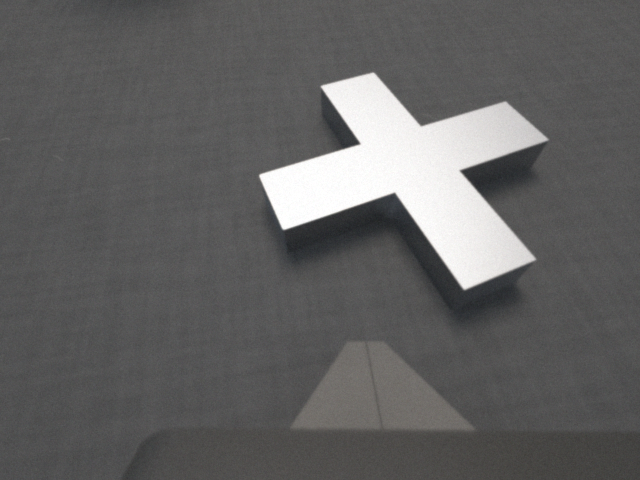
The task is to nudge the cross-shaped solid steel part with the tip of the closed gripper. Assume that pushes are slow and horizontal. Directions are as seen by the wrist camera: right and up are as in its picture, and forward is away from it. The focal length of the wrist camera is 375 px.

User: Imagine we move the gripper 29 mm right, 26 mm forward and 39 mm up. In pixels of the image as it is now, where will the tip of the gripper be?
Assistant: (444, 214)

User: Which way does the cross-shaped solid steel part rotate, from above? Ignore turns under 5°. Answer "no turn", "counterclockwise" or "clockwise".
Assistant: counterclockwise
